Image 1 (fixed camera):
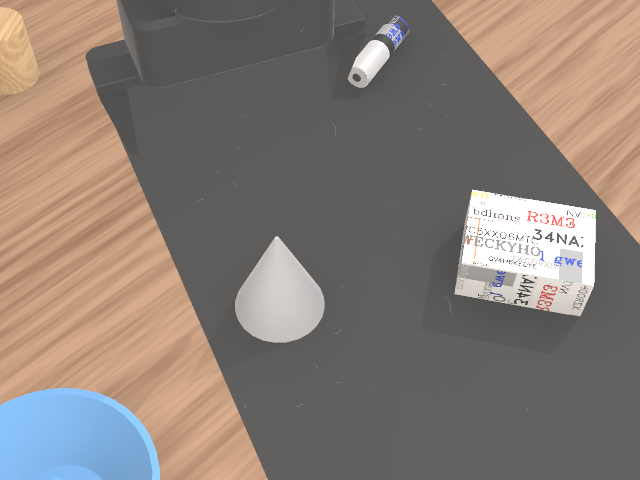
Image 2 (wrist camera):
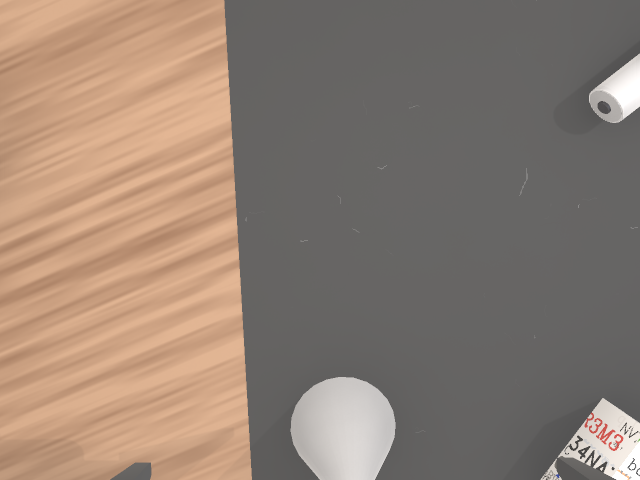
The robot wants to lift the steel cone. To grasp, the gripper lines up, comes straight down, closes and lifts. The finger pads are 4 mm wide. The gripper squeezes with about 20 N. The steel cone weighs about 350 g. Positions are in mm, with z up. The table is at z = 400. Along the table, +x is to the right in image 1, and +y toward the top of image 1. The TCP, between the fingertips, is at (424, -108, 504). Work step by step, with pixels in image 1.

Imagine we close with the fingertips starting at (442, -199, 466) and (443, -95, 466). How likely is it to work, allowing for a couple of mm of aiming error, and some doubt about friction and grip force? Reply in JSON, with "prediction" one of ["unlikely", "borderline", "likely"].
Open fingertips: (268, 316) and (277, 158)
Their height above the table: 66 mm
Way in: clear.
Between the pads: nothing. They close 4 mm short of it.
Answer: {"prediction": "unlikely"}
